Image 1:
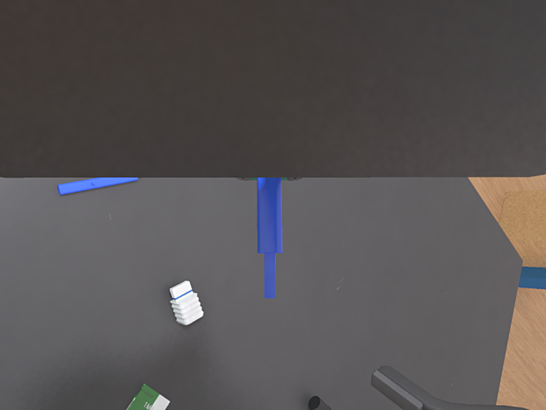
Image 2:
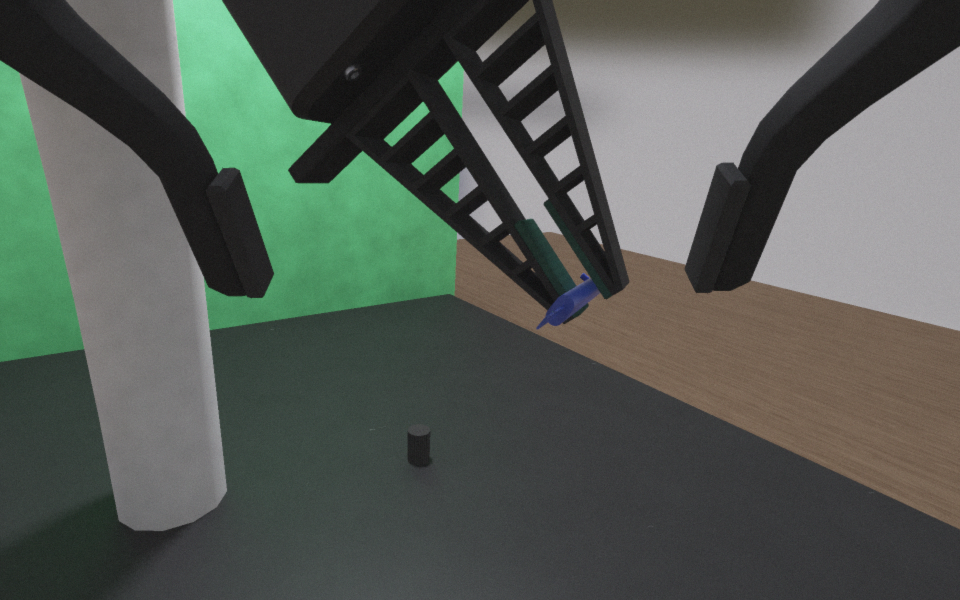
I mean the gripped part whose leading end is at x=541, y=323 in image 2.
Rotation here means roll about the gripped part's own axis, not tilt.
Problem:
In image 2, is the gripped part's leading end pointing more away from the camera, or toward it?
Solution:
toward

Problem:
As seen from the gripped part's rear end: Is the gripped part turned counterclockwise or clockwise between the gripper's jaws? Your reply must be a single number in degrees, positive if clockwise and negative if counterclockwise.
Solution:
18

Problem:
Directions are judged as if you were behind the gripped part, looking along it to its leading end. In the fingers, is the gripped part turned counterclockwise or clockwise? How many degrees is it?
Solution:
clockwise, 18°

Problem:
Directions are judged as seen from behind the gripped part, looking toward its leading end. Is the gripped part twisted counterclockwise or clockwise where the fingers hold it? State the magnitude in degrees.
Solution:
clockwise, 18°

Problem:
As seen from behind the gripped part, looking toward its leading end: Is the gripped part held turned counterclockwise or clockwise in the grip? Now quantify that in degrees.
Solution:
clockwise, 18°
